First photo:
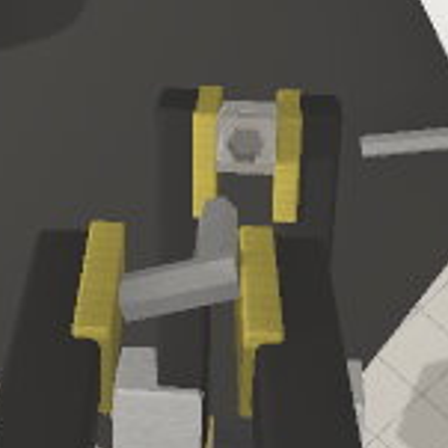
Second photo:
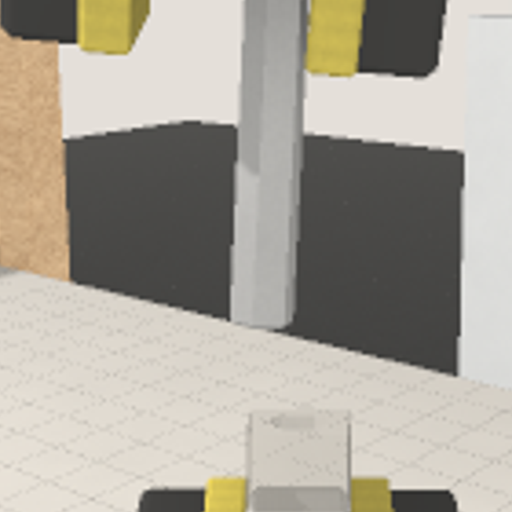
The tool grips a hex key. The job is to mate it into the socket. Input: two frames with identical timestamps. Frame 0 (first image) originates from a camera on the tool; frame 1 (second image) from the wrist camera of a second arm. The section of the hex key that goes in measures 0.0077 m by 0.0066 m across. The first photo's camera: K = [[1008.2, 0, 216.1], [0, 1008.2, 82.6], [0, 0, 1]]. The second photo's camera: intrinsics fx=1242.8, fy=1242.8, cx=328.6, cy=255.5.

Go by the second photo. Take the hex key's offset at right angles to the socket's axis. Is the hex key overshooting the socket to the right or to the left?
left
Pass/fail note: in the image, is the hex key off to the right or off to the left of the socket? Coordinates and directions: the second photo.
Off to the left
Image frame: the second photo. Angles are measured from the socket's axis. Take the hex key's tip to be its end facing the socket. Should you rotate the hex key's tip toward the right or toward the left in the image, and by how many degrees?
Toward the right, 2.5°
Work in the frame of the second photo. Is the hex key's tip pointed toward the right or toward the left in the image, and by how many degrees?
Toward the left, 2.5°
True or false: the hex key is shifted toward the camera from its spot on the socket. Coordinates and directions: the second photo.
True
